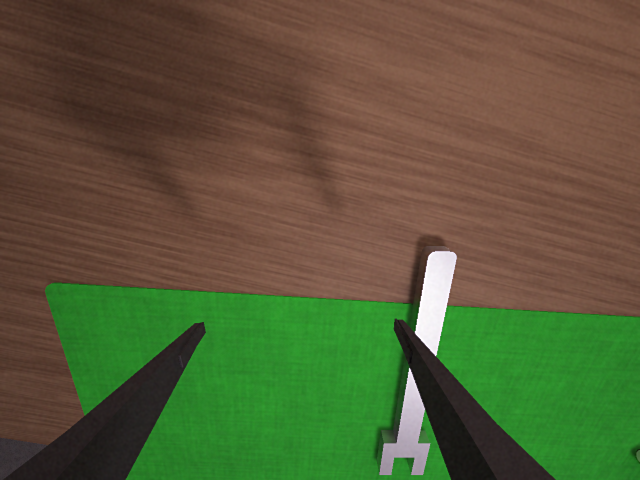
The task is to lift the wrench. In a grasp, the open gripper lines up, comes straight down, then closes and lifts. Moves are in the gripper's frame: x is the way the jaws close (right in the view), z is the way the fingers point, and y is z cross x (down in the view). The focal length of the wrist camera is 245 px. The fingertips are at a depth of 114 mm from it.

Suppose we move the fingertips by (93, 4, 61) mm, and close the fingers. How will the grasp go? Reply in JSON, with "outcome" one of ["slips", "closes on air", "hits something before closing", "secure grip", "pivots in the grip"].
{"outcome": "pivots in the grip"}

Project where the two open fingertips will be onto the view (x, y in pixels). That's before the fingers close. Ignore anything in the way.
(375, 273) and (499, 271)

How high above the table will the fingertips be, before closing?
6 mm

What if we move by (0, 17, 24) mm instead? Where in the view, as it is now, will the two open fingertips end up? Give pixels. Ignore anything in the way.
(227, 323) and (379, 321)

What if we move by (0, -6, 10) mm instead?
(212, 303) and (388, 300)
